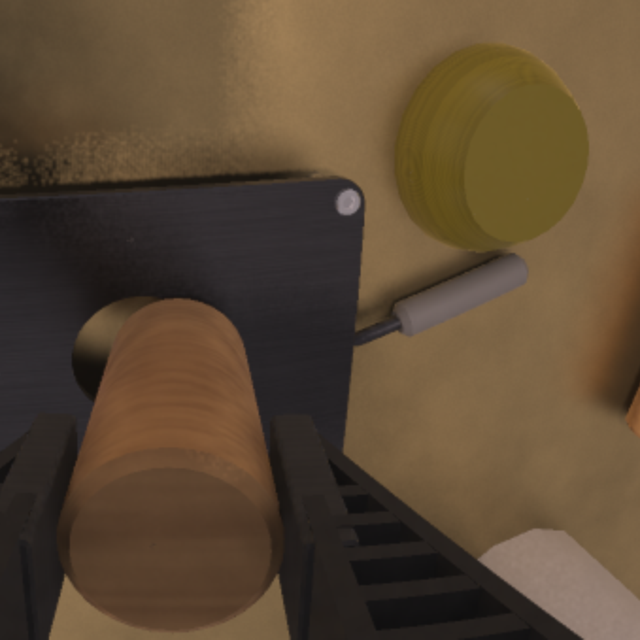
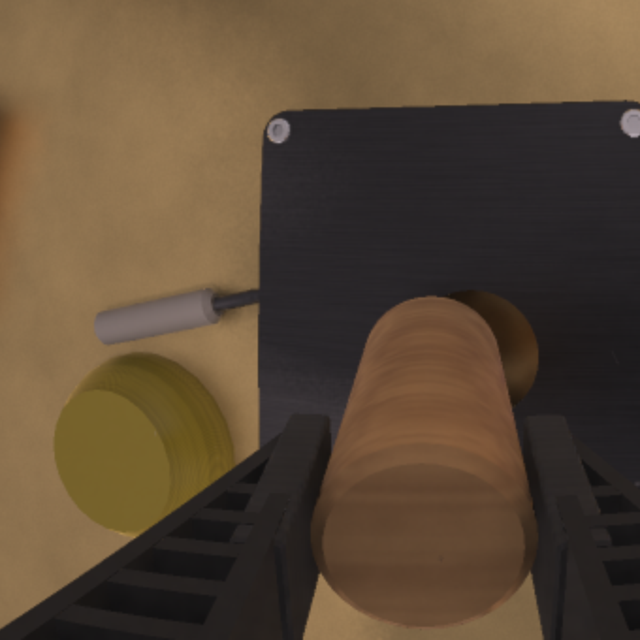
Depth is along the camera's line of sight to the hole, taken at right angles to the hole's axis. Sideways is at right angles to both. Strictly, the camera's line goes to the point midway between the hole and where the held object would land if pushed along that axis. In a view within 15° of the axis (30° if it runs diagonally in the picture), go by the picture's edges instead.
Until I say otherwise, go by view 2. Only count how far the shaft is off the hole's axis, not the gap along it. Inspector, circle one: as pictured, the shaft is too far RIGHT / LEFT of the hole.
Left

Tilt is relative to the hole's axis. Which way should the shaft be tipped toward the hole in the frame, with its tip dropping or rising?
dropping

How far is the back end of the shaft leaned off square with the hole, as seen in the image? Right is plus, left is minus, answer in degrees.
14°

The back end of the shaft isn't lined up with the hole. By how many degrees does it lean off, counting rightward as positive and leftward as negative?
+14°
